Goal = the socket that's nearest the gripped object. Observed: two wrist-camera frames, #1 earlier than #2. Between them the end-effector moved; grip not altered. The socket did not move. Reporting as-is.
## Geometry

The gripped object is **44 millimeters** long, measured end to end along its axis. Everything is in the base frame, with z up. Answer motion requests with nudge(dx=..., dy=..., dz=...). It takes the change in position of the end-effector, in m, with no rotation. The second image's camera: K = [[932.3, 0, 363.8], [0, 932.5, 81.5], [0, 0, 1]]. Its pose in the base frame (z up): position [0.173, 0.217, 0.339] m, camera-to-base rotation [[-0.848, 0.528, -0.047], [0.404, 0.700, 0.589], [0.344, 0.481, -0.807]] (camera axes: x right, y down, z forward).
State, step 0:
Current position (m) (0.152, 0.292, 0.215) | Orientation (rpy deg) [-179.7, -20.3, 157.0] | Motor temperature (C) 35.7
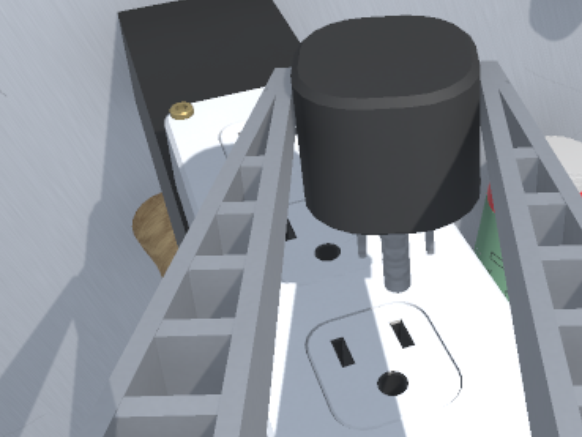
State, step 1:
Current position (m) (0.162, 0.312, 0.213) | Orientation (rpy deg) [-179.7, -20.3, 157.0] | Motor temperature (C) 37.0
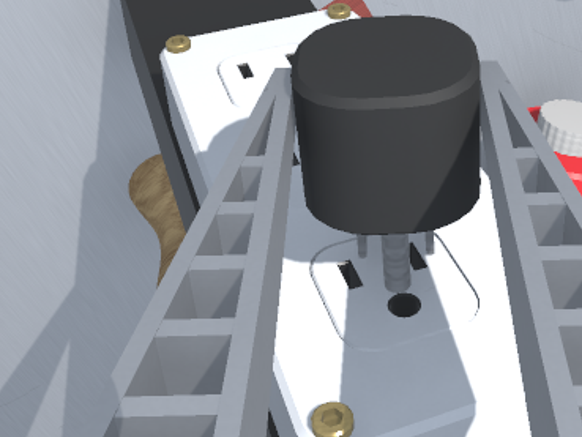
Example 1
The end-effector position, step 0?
(0.152, 0.292, 0.215)
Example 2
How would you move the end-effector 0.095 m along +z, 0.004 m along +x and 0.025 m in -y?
nudge(dx=0.004, dy=-0.025, dz=0.095)
